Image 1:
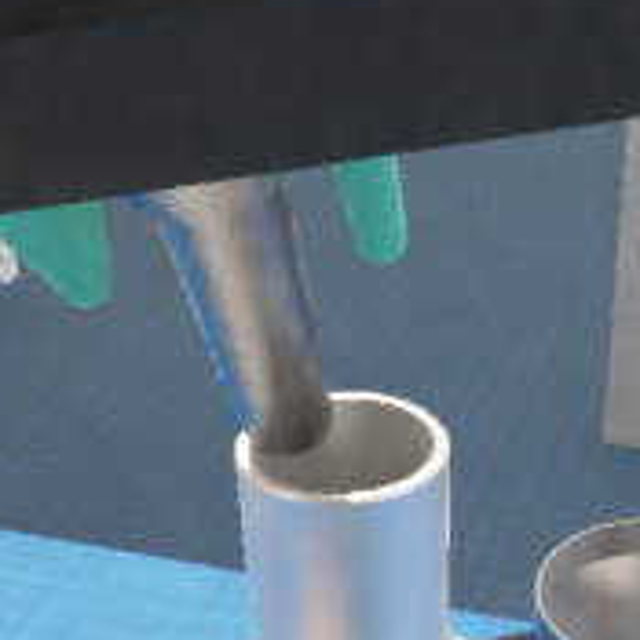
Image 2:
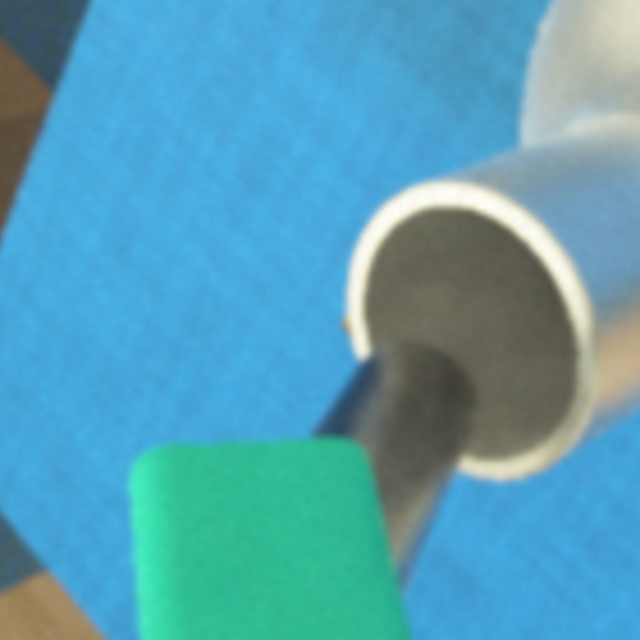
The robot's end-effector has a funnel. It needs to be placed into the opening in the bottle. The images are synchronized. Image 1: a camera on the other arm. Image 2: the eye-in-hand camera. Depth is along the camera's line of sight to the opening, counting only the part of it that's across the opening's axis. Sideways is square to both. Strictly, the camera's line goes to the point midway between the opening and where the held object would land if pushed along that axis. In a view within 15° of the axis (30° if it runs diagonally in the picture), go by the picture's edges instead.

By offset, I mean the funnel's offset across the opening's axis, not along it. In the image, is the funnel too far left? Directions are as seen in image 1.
Yes

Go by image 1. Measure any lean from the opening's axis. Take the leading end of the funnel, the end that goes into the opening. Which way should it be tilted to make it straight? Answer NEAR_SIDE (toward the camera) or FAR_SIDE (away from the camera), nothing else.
NEAR_SIDE

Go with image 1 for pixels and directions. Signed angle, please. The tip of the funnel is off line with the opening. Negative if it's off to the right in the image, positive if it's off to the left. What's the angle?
-8°

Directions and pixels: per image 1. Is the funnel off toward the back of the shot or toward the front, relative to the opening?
Toward the back

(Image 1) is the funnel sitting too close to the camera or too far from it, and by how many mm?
too far from the camera, 3 mm

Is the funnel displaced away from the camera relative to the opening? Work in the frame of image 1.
Yes
